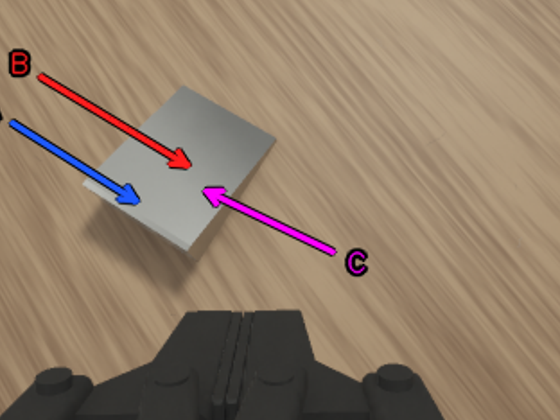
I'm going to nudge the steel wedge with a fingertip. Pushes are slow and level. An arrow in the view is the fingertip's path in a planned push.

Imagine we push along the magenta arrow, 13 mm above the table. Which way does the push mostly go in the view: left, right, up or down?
left

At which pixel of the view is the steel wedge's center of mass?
[176, 180]

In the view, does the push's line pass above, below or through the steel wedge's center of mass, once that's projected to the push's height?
Through it

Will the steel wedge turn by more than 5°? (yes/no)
no
